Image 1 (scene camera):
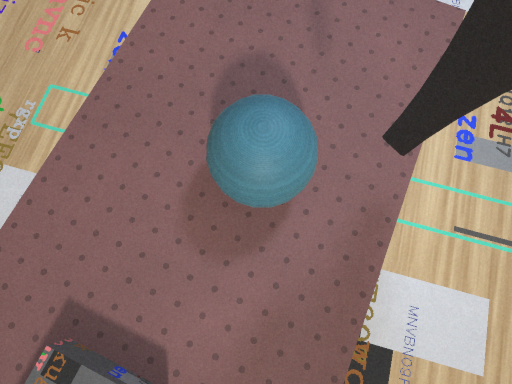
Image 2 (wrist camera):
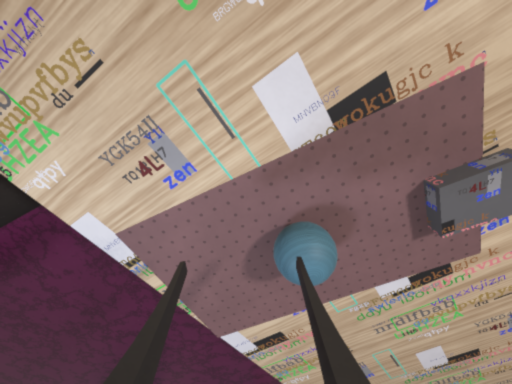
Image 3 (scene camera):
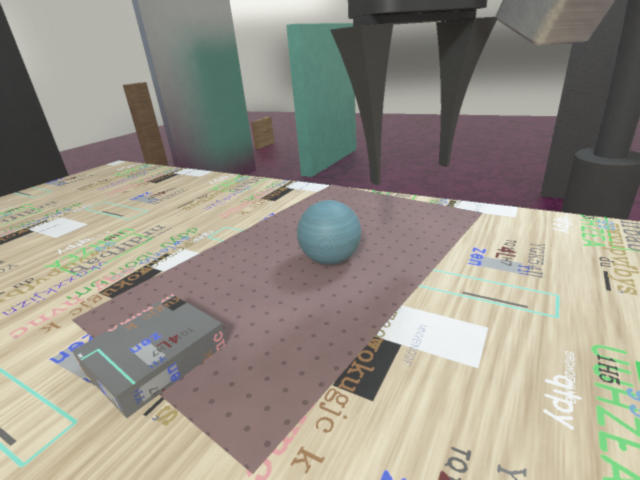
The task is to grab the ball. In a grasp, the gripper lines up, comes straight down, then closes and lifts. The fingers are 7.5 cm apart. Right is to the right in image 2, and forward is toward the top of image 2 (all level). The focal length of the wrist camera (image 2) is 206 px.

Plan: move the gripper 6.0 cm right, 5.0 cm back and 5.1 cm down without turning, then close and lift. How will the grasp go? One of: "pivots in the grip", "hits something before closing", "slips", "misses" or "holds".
holds

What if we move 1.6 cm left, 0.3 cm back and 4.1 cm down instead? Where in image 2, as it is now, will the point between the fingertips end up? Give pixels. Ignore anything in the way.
[224, 230]

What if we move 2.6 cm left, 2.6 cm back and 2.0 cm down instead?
[211, 269]
